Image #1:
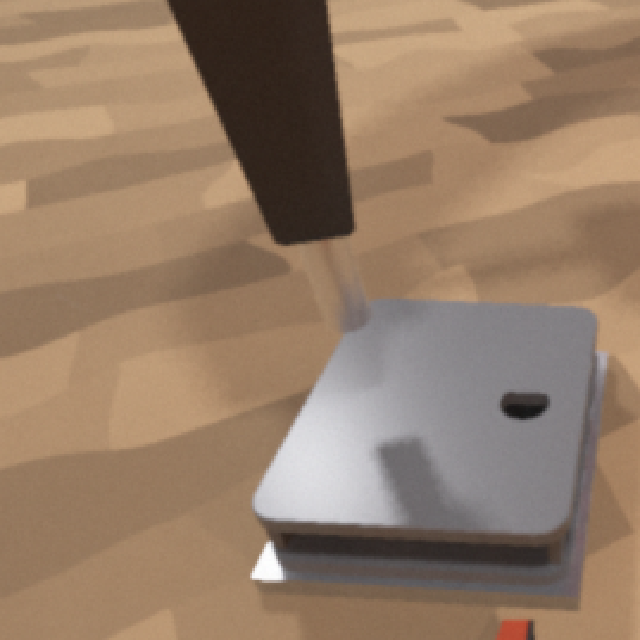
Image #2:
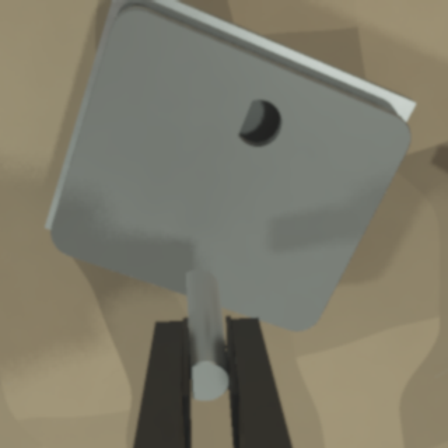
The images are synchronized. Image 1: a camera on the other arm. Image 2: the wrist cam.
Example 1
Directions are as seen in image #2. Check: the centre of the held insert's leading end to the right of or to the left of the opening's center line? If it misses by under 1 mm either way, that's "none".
Left

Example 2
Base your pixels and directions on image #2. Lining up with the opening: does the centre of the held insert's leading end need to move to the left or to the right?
Right

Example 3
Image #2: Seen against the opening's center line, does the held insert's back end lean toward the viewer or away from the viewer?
Away

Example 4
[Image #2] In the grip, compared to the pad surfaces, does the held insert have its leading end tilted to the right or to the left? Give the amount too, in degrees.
1° left

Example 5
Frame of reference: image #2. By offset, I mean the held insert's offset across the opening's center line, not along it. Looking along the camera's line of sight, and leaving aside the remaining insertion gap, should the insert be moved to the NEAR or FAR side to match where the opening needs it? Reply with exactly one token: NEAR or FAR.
NEAR

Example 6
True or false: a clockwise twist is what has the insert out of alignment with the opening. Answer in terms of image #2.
False

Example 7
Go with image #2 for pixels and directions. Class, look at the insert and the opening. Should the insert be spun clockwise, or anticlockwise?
clockwise

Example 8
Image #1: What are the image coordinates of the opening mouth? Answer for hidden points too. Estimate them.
(524, 402)

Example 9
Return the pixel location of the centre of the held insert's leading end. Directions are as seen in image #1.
(349, 319)

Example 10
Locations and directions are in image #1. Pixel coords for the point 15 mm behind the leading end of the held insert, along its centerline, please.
(332, 268)

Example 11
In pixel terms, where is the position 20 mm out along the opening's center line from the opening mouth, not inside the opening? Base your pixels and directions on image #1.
(518, 341)

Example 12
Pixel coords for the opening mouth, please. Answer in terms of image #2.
(258, 123)

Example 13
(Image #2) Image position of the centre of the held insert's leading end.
(198, 287)

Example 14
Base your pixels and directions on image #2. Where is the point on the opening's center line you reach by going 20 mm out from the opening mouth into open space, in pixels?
(264, 145)

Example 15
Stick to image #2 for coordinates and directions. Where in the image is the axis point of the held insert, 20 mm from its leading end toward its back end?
(201, 325)

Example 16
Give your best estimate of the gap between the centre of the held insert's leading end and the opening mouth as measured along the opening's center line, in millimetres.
23

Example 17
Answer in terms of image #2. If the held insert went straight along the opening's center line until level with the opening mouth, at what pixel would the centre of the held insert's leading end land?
(197, 252)

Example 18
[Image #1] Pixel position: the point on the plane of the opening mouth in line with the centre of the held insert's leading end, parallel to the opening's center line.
(368, 390)

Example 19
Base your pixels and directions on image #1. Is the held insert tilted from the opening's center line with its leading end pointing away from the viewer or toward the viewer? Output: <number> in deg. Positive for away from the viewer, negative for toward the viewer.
2

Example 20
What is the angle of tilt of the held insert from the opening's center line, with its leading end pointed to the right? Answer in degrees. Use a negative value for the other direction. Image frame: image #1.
3

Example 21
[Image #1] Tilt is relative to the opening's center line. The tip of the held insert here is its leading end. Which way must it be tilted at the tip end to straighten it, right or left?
left
